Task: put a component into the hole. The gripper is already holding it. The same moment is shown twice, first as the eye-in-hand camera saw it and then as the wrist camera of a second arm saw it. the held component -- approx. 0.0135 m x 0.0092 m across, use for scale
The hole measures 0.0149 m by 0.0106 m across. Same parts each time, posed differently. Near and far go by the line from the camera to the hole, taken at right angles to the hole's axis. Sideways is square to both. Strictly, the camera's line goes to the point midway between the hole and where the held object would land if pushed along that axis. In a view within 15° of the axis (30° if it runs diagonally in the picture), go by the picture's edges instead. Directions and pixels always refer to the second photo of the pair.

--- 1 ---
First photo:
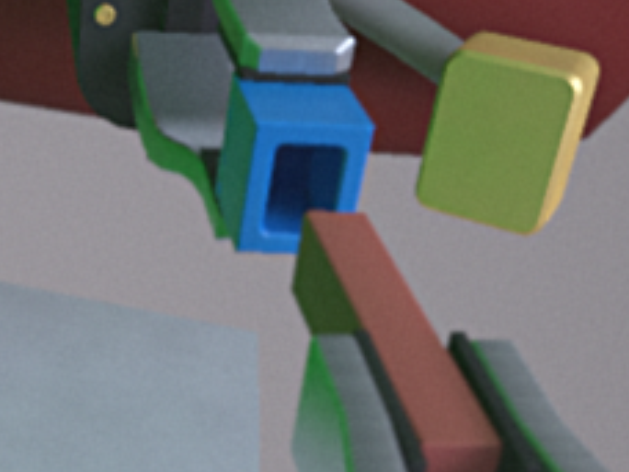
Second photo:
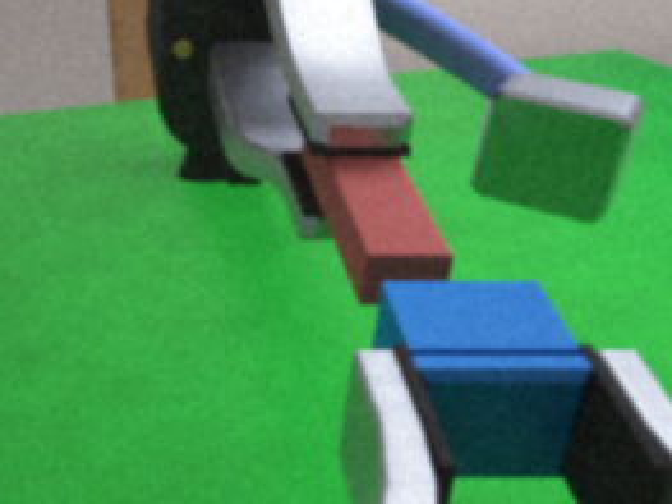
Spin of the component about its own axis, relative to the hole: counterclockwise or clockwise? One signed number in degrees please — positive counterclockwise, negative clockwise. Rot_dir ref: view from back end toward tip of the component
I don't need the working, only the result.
1

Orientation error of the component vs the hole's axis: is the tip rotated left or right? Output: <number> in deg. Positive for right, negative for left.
1

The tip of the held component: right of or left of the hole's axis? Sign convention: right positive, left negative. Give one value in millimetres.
-3

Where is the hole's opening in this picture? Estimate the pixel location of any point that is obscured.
[448, 333]

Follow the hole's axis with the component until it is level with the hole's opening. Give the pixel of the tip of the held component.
[424, 323]

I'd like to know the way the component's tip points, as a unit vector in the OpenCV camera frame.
[0.03, 0.58, -0.81]

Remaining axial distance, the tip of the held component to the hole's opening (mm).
13 mm

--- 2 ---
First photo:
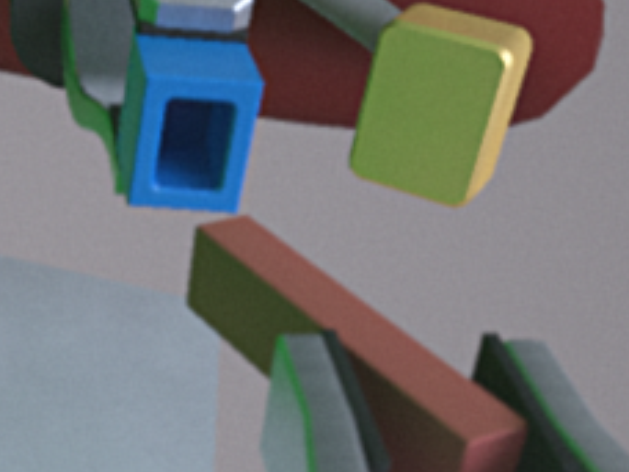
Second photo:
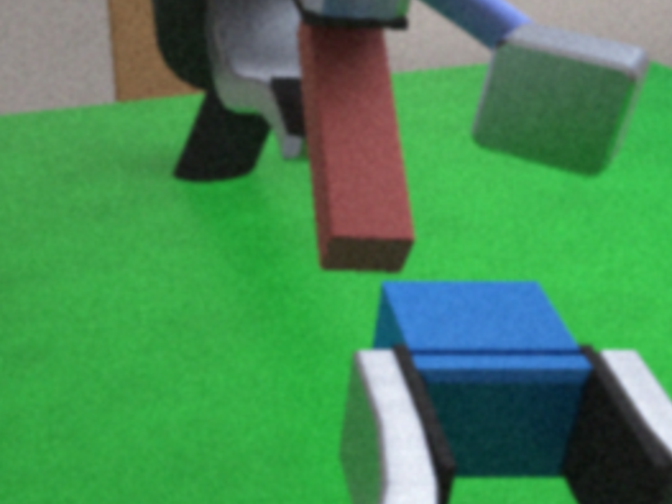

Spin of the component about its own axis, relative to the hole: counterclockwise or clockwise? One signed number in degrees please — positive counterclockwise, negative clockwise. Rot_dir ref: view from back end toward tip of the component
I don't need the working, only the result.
3

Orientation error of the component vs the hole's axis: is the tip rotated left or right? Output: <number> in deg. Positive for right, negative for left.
-12

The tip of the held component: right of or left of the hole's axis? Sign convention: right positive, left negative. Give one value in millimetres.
-7

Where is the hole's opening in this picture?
[448, 333]

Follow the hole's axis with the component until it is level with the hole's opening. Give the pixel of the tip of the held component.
[392, 321]

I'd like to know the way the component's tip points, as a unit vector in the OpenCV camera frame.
[-0.01, 0.86, -0.51]

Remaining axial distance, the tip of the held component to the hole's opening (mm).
20 mm
